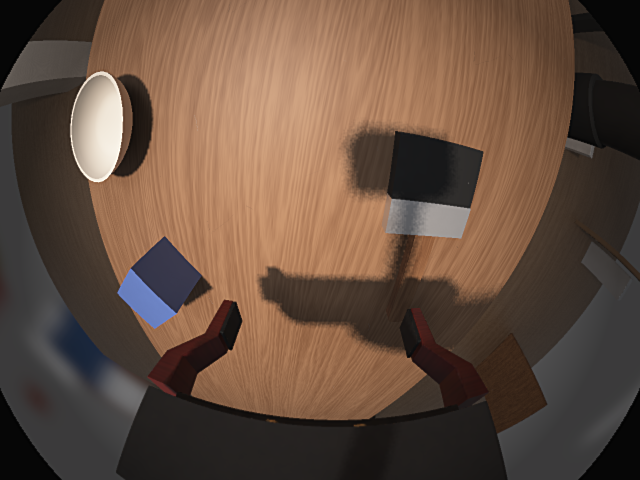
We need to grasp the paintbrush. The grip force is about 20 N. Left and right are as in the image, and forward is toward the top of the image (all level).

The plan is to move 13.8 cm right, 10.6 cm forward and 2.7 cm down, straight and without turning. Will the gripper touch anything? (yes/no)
no

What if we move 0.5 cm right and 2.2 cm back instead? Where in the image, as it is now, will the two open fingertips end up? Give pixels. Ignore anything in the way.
[253, 332] and [401, 337]

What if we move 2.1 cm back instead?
[246, 330] and [395, 336]
